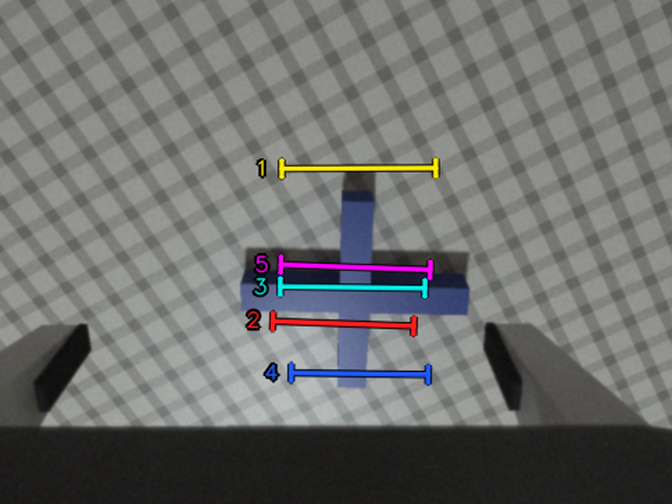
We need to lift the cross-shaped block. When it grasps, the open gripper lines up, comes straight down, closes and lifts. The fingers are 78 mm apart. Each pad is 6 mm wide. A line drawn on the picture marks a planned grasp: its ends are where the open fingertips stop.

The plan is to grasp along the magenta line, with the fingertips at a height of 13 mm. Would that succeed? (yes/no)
yes
